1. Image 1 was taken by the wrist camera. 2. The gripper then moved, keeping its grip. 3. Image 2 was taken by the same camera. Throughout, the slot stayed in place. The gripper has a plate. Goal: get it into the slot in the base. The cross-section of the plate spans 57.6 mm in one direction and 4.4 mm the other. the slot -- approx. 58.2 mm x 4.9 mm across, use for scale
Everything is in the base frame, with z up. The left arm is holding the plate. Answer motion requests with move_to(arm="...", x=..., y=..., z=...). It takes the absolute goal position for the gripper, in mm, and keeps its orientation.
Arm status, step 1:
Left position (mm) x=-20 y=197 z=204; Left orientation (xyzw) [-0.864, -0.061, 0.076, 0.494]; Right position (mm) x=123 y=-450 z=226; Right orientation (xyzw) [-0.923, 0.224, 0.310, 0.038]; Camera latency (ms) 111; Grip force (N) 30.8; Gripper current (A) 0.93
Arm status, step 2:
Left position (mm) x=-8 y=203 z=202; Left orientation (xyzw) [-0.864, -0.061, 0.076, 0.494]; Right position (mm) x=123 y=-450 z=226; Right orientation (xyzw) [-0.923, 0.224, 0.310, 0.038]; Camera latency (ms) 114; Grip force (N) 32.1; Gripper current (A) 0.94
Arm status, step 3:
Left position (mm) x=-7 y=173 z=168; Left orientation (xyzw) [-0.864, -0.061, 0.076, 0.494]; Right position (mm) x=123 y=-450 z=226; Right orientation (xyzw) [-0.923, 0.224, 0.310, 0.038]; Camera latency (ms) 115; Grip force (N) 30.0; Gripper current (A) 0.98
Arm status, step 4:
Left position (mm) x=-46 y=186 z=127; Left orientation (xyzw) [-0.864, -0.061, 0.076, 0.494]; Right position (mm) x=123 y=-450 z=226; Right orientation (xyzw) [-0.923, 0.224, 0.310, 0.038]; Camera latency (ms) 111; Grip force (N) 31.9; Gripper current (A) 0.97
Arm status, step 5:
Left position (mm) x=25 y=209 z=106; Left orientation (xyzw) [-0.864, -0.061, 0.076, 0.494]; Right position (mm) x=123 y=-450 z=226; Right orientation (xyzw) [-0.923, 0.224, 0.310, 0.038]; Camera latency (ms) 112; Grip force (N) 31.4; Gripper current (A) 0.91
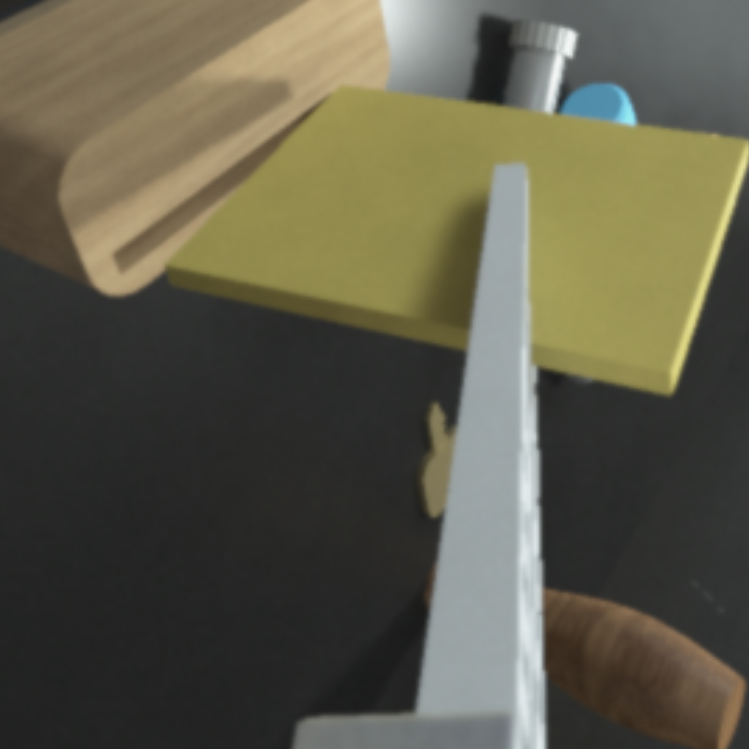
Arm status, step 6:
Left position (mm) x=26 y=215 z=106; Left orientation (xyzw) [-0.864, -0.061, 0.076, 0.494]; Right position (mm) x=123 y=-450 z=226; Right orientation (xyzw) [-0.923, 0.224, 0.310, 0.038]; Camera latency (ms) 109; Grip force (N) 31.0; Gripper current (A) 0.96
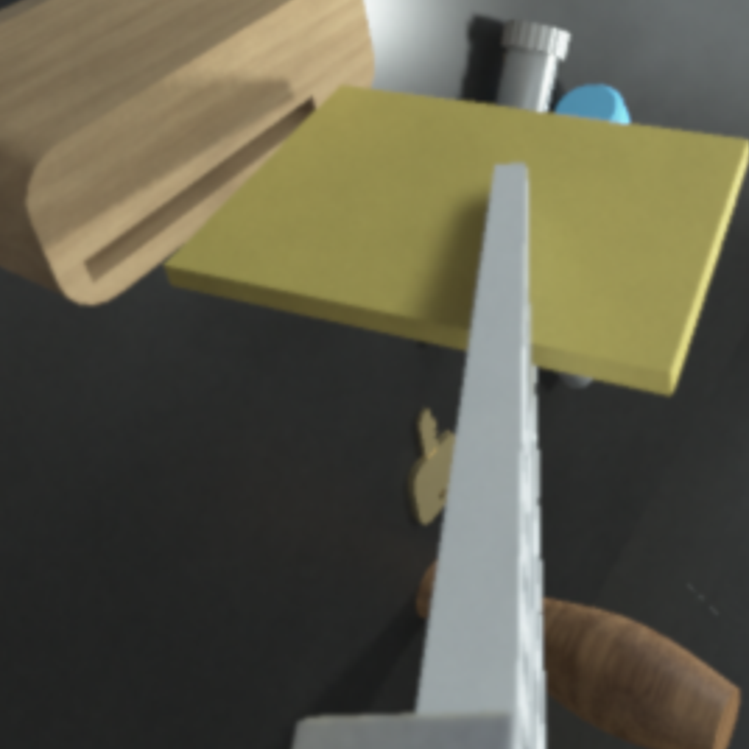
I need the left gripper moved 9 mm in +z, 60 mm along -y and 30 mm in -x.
move_to(arm="left", x=-4, y=155, z=115)
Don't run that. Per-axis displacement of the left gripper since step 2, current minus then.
x=34 y=12 z=-96
